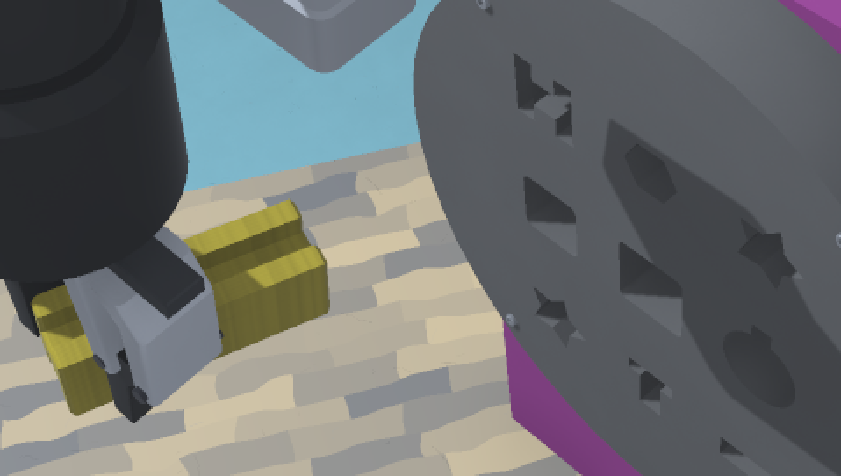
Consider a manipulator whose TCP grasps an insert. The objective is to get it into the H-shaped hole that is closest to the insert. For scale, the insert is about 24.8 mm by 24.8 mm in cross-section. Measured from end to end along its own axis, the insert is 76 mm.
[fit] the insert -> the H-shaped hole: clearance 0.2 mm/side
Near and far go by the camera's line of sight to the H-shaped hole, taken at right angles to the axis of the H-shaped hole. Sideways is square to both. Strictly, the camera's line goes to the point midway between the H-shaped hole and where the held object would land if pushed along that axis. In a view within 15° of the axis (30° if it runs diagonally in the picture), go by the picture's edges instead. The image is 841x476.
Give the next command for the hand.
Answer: Swing the insert's back end 14 degrees toward the bottom of the picture and 8 degrees nearer to the camera, pivoting on its tip. Turn it 7 degrees anticlockwise, as seen from its back end. Shift the insert 3 mm toward the bottom of the picture and 5 mm further from the camera. Then push it straight in.
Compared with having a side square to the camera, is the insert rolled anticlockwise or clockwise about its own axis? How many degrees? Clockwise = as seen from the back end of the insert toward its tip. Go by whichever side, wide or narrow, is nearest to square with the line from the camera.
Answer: 33 degrees anticlockwise
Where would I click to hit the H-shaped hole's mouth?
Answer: (543,100)
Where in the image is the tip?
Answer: (312,255)
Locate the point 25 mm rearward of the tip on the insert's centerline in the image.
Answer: (229,287)
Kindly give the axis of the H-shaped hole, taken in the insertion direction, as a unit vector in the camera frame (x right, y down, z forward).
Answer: [0.69, -0.51, 0.51]
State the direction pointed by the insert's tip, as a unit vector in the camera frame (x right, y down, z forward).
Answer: [0.87, -0.32, 0.38]
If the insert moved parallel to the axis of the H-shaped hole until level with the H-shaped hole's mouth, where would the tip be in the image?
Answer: (543,88)
